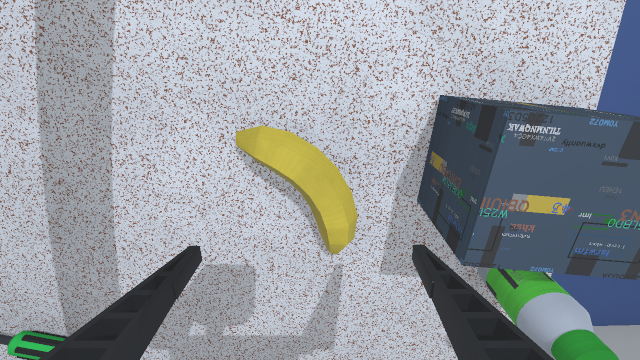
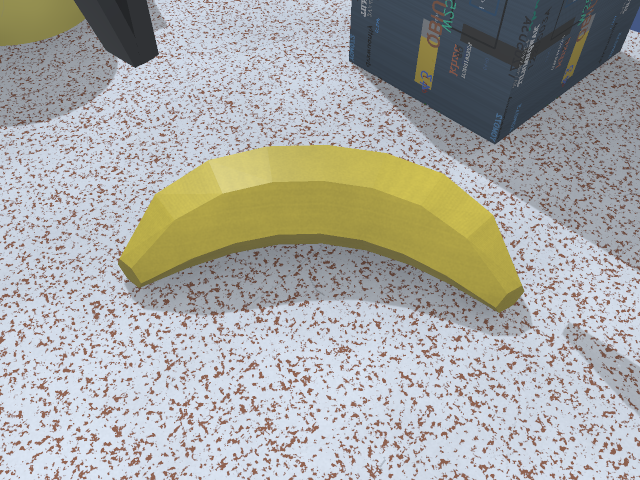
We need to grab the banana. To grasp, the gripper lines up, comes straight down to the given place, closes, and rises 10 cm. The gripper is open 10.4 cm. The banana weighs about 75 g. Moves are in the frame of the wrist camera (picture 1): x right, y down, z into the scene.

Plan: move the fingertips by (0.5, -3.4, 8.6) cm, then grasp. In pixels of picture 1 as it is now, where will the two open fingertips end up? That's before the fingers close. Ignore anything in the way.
(251, 183) and (384, 181)

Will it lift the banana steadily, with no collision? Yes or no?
Yes
